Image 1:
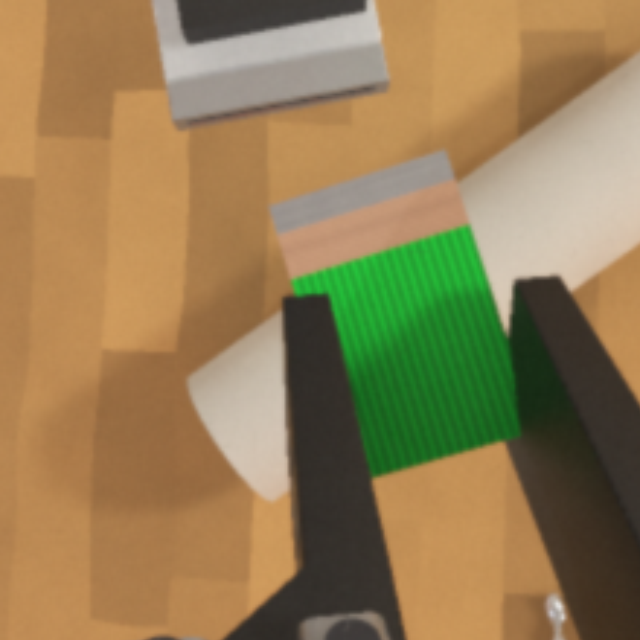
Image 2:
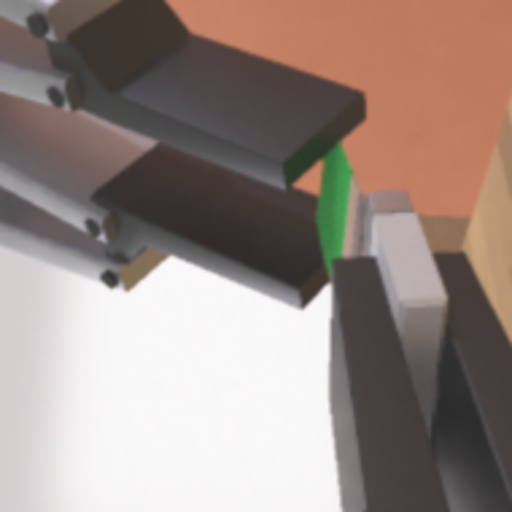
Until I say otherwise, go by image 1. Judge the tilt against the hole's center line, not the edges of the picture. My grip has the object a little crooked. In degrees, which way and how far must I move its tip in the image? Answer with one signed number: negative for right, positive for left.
-6°
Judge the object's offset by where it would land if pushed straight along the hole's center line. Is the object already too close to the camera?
Yes
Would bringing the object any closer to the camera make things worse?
Yes
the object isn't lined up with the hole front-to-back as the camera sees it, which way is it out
forward, toward the camera
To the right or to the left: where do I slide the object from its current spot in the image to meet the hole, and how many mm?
To the left, 7.9 mm
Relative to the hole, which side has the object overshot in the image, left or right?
Right
